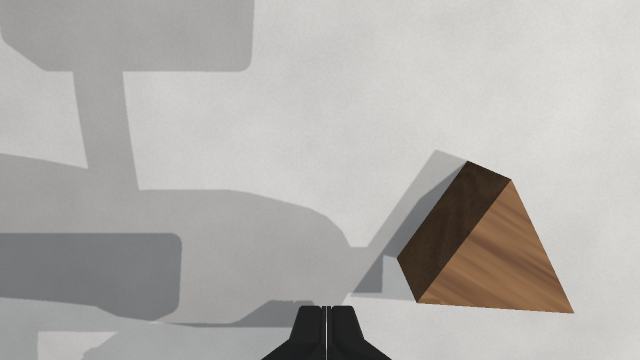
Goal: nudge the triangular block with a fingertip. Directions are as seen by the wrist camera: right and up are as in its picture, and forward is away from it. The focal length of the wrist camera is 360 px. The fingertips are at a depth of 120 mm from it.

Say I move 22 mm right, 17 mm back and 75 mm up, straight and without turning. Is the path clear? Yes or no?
Yes
